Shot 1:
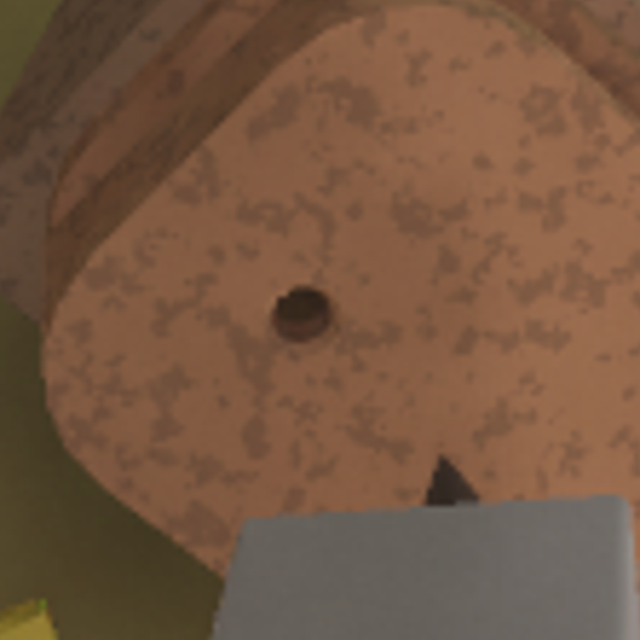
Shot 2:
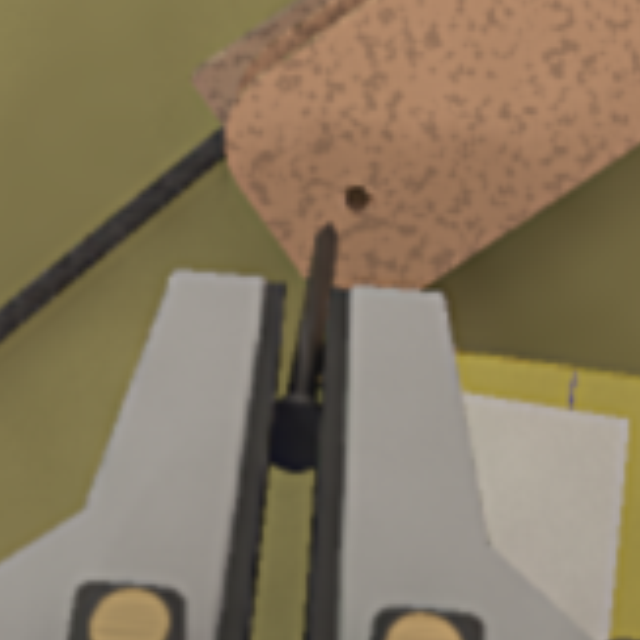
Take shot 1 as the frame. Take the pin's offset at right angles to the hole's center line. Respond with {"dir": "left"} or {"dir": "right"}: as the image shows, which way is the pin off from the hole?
{"dir": "right"}

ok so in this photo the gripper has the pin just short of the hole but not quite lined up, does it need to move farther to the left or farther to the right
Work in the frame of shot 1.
farther to the left

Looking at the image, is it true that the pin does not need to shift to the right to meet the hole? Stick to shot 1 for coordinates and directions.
Yes

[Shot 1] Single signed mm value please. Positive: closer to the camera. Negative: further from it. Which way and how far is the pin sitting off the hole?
3
